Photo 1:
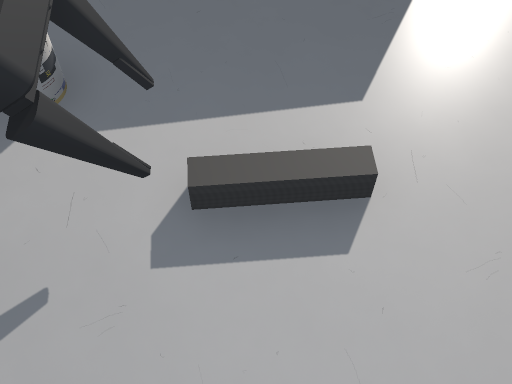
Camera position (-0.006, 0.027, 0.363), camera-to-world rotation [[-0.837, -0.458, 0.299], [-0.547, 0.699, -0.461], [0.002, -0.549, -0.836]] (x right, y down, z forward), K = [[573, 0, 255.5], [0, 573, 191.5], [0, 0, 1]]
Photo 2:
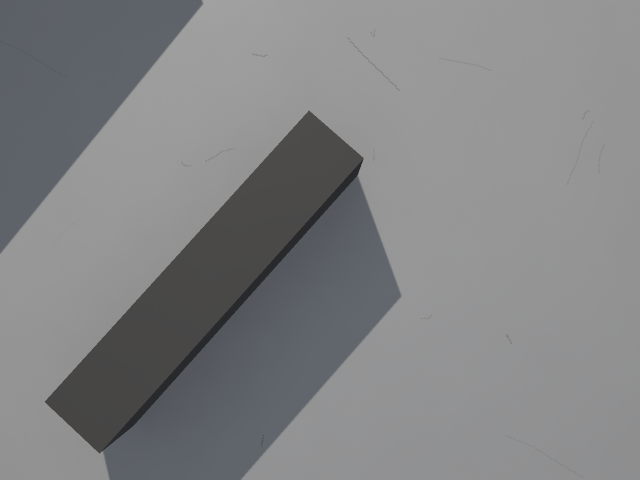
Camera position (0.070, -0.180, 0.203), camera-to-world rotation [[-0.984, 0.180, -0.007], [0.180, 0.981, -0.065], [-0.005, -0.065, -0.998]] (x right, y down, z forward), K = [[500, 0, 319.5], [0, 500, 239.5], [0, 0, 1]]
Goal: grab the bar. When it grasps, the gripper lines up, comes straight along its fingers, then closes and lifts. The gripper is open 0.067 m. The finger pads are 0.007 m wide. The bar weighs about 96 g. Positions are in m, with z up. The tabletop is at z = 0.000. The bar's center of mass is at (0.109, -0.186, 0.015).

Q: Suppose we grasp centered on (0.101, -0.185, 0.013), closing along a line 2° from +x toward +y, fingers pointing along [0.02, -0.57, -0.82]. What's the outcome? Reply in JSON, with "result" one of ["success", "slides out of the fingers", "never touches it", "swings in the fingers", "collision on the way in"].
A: {"result": "collision on the way in"}
